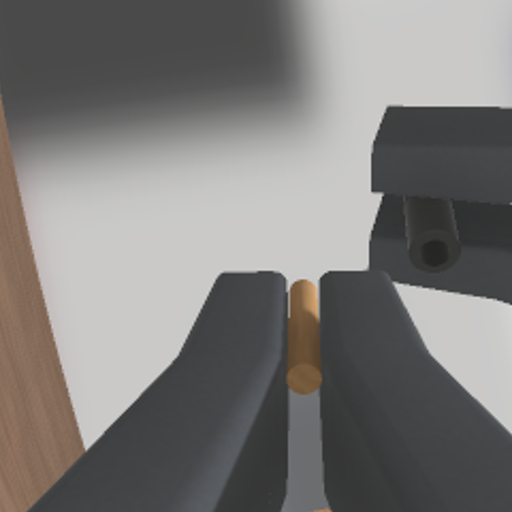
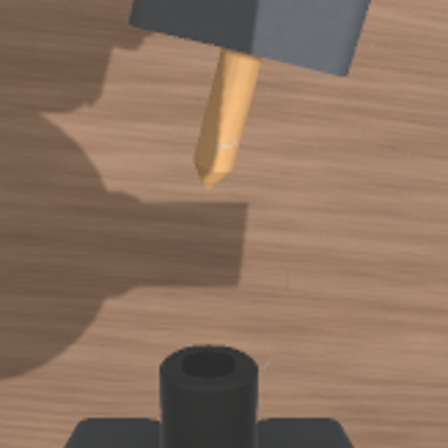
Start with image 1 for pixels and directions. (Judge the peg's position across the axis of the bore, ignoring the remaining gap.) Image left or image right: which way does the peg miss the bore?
Image left
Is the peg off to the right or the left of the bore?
It's off to the left.
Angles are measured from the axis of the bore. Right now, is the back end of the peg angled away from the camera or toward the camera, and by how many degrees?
Toward the camera, 14 degrees
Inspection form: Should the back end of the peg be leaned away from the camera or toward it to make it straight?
The back end should be leaned 14° away from the camera.
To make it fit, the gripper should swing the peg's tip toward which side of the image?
Right
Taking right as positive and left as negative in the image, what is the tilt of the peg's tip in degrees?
-4°
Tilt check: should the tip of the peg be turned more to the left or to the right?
right
